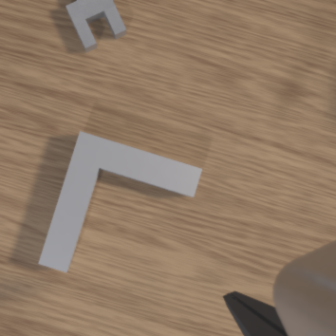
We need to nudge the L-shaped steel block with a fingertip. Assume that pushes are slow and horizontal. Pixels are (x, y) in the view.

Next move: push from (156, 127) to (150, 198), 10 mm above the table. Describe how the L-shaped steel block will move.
It slides, and turns clockwise by about 25° (seen from above).
